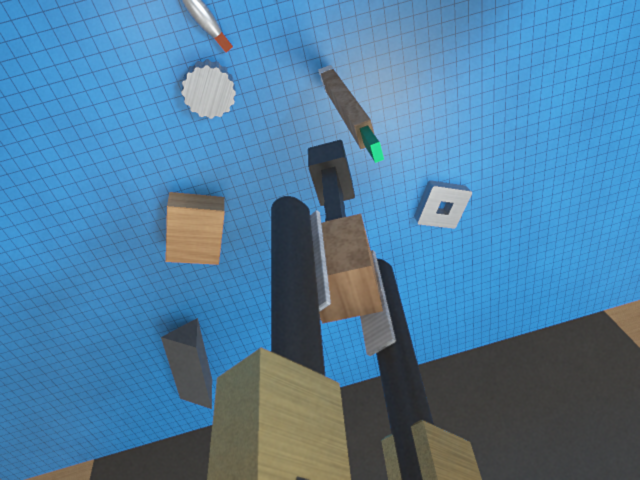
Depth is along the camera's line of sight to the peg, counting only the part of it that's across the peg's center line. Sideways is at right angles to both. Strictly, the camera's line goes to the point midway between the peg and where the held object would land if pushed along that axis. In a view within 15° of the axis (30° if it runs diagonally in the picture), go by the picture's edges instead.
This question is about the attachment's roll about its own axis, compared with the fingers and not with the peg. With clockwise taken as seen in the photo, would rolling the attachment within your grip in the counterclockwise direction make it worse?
No

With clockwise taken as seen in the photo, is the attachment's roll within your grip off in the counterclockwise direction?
No

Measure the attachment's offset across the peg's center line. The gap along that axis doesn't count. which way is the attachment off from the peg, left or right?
left

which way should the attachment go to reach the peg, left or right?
right

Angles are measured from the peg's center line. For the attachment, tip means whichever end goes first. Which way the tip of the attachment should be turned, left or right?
It should be turned to the left.

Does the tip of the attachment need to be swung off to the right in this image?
No.

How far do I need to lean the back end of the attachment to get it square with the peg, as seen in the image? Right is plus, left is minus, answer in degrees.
8°

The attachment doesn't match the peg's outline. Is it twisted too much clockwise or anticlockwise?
clockwise

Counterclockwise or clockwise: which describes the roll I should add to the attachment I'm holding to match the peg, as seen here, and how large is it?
Counterclockwise, 3°.
